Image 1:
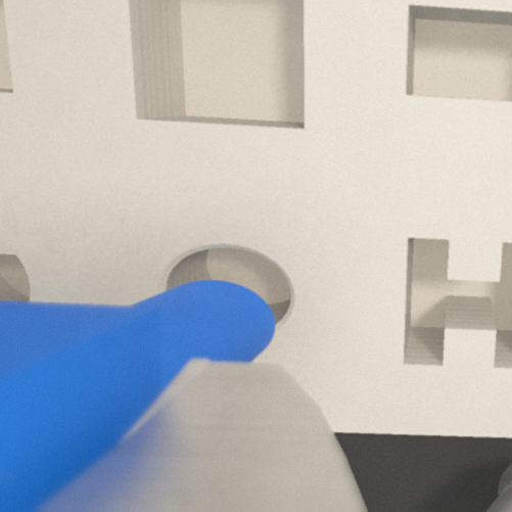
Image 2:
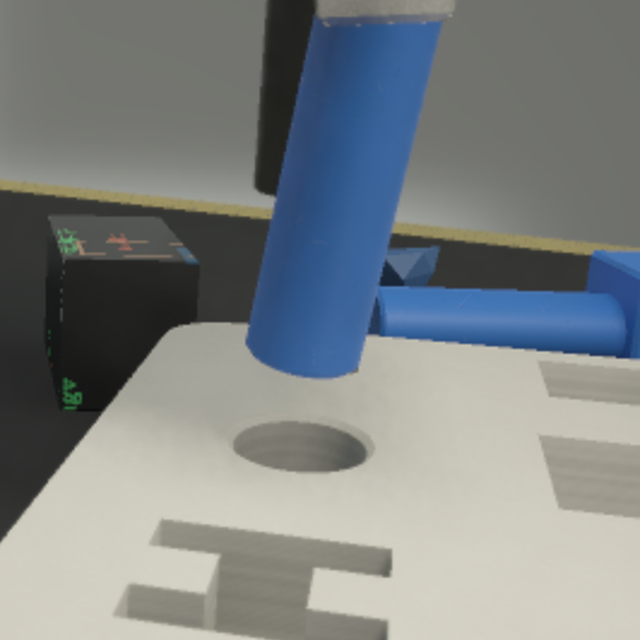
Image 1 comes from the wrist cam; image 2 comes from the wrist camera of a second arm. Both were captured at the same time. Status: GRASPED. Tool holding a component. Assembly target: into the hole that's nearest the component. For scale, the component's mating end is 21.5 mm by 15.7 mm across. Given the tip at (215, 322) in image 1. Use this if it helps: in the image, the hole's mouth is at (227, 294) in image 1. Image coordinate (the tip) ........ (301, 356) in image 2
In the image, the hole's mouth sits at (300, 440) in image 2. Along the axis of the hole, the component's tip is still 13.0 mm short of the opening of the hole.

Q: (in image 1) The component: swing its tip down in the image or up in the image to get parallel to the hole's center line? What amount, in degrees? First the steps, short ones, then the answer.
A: Tip at (215, 322)
50 mm back along its center line: (14, 447)
If it were straight, that would be at (18, 510)
The difference has a component of 60.5 px up in the image
At about 9.34 px/mm, that's 60.5 / 9.34 = 6.5 mm
Its back end leans asin(6.5 / 50) = 7° that way, so its tip points down in the image
Answer: up, 7°
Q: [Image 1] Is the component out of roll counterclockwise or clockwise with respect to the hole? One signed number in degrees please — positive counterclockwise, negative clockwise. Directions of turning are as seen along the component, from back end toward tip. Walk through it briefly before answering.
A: Across its tip, its midline runs from (214, 360) to (215, 284)
Matched to the hole, that would run from (214, 360) to (215, 284)
So it's rolled about 0°
Answer: 0
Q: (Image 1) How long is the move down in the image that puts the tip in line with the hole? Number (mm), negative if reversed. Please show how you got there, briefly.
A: Tip at (215, 322), hole at (227, 294)
Gap along the axis ≈ 13.0 mm
Pushed straight in, it lands at (240, 298)
Its miss has a component of 4.2 px down in the image
Scale that way ≈ 4.83 px/mm
Offset = 4.2 / 4.83 = 0.9 mm
Answer: -0.9
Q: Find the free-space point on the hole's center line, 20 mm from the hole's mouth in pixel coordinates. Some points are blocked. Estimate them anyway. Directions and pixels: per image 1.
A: (183, 333)
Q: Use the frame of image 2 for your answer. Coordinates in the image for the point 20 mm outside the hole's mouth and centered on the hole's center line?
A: (312, 303)
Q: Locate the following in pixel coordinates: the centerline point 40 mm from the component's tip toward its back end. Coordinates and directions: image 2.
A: (367, 62)
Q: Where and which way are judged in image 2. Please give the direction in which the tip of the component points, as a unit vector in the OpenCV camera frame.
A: [-0.15, 0.94, 0.31]
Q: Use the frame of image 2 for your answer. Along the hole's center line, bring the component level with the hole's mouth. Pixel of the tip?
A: (293, 446)
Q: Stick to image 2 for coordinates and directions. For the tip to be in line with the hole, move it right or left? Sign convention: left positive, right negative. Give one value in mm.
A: -0.9
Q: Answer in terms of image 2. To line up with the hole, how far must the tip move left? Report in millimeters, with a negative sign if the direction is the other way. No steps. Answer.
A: -0.9
